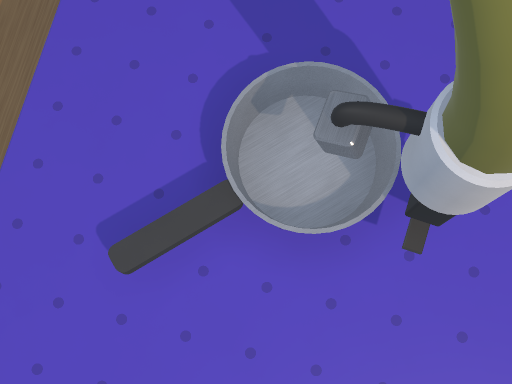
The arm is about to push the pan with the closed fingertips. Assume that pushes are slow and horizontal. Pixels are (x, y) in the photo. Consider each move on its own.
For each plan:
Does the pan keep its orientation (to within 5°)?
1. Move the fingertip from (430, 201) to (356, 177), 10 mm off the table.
Yes.
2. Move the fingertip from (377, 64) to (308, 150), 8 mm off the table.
Yes.
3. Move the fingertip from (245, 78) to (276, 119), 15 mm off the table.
Yes.
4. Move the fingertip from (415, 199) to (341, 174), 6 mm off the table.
Yes.
